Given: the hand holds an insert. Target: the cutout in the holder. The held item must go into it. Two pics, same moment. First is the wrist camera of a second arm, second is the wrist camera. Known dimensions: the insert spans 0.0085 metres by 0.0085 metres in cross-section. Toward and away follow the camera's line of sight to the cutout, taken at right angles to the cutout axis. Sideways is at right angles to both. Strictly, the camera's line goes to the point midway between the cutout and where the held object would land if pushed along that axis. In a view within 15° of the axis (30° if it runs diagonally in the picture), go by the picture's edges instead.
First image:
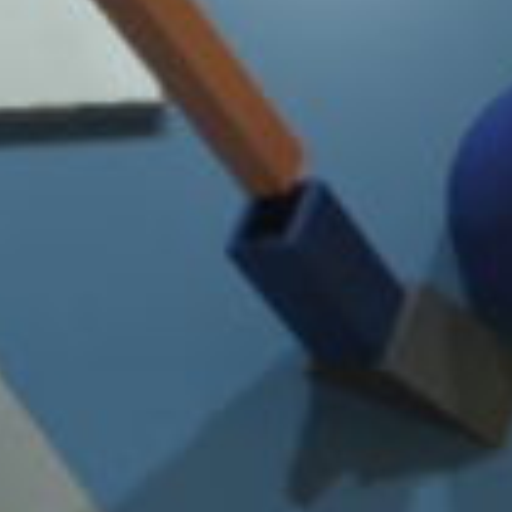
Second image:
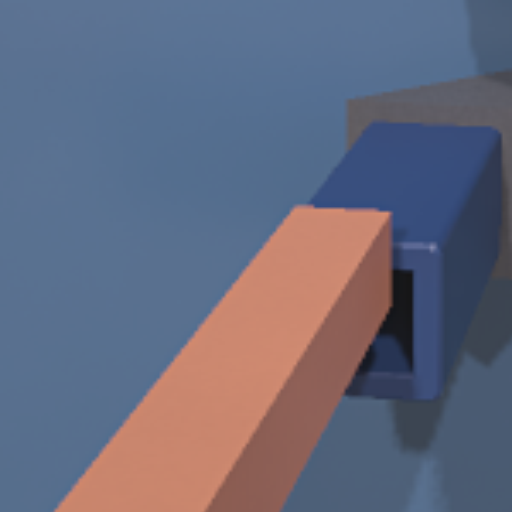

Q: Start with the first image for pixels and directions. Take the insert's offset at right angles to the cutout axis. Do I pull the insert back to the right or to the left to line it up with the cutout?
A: left

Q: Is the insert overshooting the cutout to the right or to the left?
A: right

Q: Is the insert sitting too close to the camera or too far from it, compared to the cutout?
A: Too far

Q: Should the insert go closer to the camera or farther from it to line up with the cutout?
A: Closer
